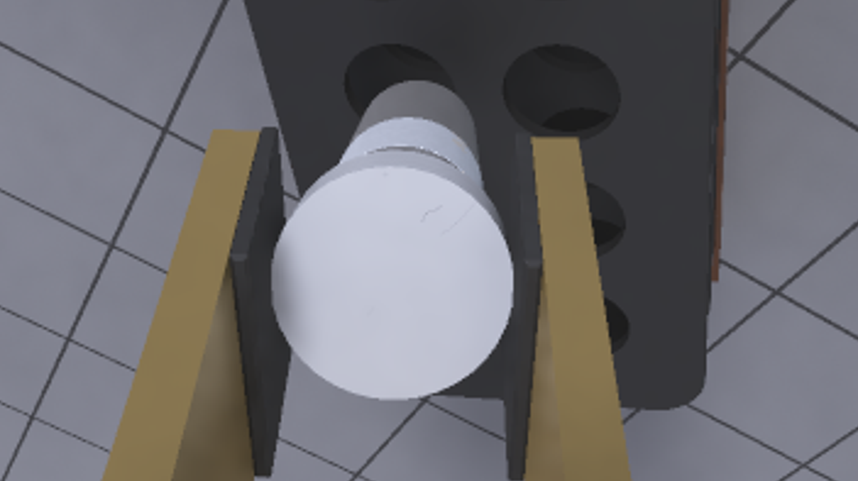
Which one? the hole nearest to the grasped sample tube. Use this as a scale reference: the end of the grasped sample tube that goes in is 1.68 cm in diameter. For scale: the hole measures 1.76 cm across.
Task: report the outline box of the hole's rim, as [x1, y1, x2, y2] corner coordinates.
[344, 44, 456, 138]
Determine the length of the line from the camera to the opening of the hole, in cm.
18.4 cm
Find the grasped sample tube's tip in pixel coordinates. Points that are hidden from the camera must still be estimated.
(418, 137)
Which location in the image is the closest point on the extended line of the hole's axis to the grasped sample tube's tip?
(382, 138)
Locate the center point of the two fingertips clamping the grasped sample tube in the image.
(397, 240)
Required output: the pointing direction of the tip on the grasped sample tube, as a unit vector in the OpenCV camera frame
[-0.03, -0.28, 0.96]
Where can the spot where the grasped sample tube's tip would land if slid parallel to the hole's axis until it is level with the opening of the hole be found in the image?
(434, 92)
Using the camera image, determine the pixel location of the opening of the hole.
(400, 92)
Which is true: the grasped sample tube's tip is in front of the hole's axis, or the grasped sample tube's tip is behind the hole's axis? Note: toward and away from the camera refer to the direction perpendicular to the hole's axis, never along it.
in front
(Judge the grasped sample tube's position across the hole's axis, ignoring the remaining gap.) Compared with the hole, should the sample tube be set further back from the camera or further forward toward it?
Further back
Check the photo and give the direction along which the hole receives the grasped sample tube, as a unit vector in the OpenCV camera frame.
[0.18, -0.70, 0.70]
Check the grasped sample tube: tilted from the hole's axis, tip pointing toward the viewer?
no
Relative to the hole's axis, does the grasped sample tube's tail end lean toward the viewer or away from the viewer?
toward
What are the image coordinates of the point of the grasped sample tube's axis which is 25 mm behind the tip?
(412, 170)
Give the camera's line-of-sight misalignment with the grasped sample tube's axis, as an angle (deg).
9.3
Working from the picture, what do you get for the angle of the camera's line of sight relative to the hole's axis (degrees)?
38.6
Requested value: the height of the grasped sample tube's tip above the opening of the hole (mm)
11.2
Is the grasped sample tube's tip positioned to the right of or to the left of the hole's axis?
right
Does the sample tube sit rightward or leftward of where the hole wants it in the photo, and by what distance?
Rightward, 4.8 mm
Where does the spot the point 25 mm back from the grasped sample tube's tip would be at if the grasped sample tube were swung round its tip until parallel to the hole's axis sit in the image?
(376, 255)
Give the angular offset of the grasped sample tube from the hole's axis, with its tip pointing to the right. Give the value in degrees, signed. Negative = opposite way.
-0.9
